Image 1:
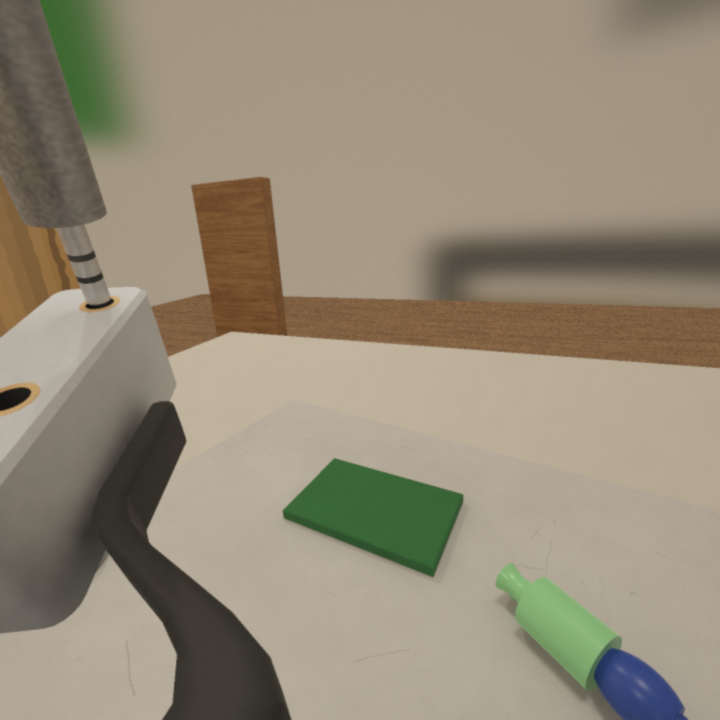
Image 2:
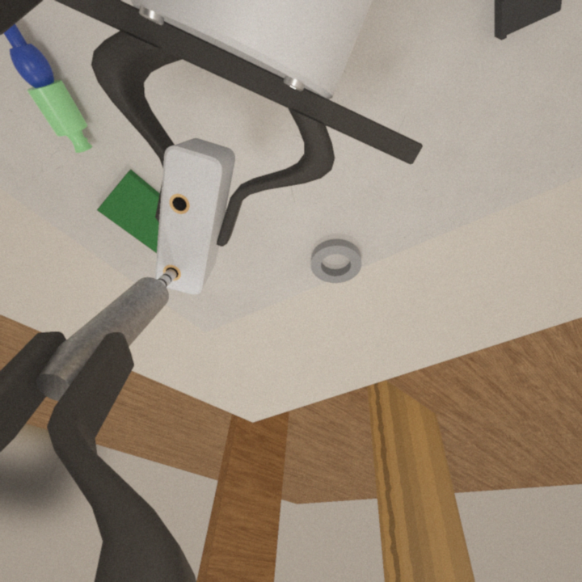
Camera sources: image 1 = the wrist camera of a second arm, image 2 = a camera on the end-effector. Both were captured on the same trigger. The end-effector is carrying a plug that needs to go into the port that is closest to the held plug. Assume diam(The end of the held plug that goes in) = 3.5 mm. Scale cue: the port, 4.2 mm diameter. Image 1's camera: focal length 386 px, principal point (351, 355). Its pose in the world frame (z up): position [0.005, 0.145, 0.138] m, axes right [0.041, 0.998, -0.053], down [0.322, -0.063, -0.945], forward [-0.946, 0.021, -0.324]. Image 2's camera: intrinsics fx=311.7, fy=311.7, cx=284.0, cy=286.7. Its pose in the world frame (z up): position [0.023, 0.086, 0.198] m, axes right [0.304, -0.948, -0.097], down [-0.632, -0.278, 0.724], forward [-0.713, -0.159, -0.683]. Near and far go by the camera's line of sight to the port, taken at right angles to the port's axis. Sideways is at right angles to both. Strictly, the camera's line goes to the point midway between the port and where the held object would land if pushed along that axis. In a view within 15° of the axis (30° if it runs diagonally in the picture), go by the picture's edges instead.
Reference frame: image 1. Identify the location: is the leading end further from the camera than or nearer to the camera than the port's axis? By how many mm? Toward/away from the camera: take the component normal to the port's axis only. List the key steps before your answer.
Image 1: leading end at (99, 301), port at (100, 303)
Image 2: leading end at (171, 273), port at (172, 272)
Let g be the gap along the axis, d the offset away from image 1's camera, and s the offset to the right in image 1
s ≈ 0.0 mm
In image 1 it looks 0.3 mm out along the axis: 0.93 g + 0.38 d = 0.3
In image 2 it looks 0.1 mm across the axis (right is positive): 0.81 d - 0.58 s = 0.1
Solving: g = 0.3 mm, d = 0.1 mm
=> 0.1 mm further

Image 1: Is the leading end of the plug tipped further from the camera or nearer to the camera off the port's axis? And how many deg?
5 degrees further

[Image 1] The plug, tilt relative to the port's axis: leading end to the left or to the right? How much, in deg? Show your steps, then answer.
Leading end at (99, 301)
30 mm back along its center line: (11, 74)
If it were straight, that would be at (4, 73)
The difference has a component of 6.4 px to the right
At about 10.63 px/mm, that's 6.4 / 10.63 = 0.6 mm
Its tail end leans asin(0.6 / 30) = 1° that way, so its leading end points to the left
=> 1 degree left
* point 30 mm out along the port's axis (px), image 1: (5, 76)
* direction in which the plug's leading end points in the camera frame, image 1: [-0.07, 0.78, 0.62]
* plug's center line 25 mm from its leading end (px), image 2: (131, 312)
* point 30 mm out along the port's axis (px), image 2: (128, 330)
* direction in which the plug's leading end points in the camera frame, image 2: [0.09, -0.44, 0.89]
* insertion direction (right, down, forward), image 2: [0.05, -0.51, 0.86]
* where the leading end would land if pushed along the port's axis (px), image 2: (172, 273)
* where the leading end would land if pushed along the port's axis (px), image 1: (100, 303)
